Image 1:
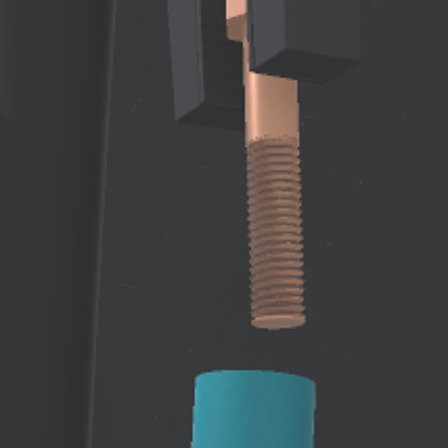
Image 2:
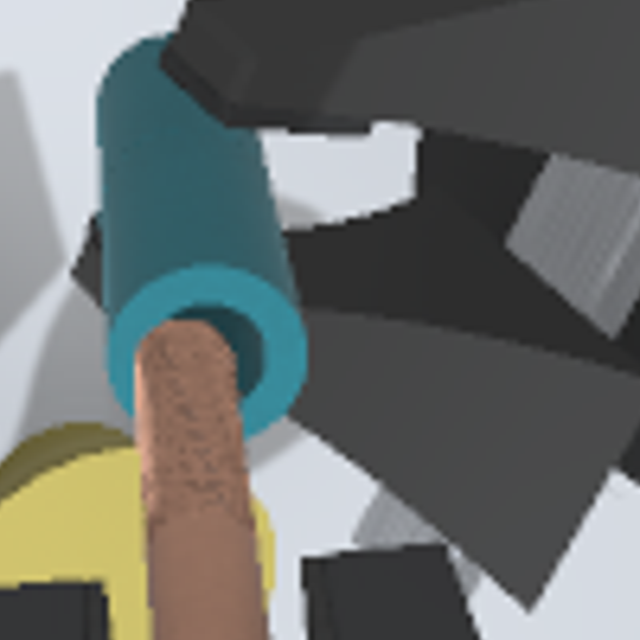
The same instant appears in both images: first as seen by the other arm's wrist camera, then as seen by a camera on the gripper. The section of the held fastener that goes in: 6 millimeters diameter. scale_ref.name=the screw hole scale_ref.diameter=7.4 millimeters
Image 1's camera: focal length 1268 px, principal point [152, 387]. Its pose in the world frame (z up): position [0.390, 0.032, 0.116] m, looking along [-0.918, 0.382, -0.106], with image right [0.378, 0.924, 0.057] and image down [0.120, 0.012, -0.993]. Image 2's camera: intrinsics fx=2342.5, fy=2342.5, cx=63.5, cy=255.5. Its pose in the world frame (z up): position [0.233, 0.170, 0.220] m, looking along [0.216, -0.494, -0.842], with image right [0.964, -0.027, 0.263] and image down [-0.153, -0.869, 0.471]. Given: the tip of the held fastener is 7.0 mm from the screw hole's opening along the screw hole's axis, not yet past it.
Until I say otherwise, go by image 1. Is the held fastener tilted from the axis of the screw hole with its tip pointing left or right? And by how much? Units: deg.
right, 4.4°
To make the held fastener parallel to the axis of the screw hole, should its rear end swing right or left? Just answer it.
right
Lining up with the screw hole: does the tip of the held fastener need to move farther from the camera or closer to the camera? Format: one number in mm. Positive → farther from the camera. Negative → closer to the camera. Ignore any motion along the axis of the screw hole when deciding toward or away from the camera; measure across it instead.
-3
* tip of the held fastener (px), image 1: [278, 323]
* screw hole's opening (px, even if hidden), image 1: [255, 382]
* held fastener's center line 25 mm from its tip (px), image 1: [271, 101]
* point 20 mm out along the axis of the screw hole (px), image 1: [264, 198]
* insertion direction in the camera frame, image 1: [-0.06, 0.98, -0.18]
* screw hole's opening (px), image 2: [207, 358]
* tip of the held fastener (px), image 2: [183, 360]
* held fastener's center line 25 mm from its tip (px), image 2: [208, 618]
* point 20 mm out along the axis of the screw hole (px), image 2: [228, 517]
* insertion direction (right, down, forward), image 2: [0.00, -0.39, 0.92]
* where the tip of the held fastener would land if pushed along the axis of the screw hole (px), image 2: [177, 310]
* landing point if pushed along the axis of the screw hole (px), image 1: [275, 388]
